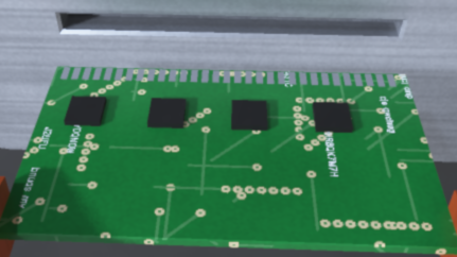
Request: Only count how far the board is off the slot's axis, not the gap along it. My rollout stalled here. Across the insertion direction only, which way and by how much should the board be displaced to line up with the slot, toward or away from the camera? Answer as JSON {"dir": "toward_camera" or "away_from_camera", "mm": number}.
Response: {"dir": "toward_camera", "mm": 3.3}

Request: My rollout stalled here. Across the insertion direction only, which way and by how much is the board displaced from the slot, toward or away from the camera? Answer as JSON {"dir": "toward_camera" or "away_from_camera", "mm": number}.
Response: {"dir": "away_from_camera", "mm": 3.3}

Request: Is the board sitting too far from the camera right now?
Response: Yes
